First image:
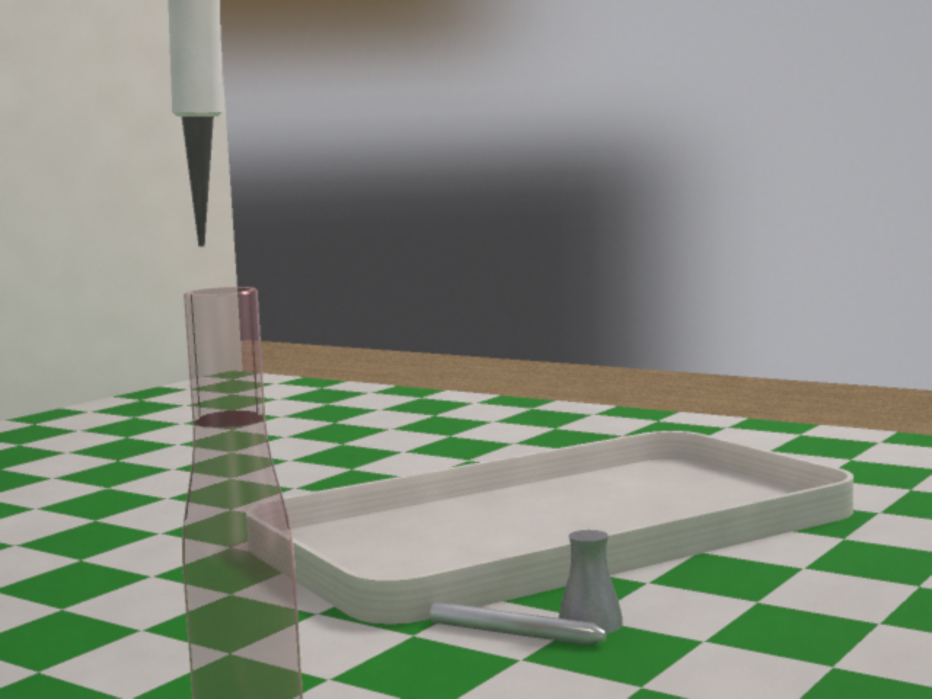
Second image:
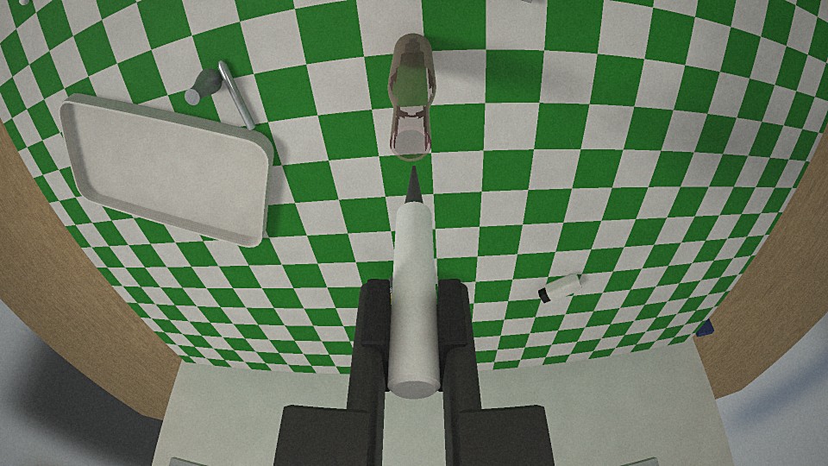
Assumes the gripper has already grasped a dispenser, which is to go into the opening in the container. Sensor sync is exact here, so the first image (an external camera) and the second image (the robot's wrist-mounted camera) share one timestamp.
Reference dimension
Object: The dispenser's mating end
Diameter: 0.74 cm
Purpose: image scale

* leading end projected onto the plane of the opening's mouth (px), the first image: (204, 290)
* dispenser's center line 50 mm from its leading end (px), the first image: (194, 28)
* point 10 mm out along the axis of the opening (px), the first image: (217, 248)
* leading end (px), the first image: (201, 246)
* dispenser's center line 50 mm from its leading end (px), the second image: (413, 256)
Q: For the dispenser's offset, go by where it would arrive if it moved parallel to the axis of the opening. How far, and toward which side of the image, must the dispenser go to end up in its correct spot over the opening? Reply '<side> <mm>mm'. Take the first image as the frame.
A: right 3.7mm
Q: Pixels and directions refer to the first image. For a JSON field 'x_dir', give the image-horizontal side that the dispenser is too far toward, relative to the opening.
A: left
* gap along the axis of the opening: 10.6 mm
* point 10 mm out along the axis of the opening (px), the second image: (410, 157)
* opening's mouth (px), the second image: (410, 144)
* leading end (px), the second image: (413, 167)
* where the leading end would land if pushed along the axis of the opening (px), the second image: (414, 152)
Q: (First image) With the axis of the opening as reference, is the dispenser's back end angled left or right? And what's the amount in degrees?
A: right, 2 degrees
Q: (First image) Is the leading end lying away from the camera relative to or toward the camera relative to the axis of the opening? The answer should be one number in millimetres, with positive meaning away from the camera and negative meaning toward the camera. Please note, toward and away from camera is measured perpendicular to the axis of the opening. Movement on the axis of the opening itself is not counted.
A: 2.2
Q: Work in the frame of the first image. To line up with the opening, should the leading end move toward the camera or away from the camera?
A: toward
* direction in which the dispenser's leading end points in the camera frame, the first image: [-0.01, 0.98, 0.20]
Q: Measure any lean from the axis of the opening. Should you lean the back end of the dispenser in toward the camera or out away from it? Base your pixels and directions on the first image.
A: away
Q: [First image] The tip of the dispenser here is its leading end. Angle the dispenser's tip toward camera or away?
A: toward
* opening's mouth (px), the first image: (220, 290)
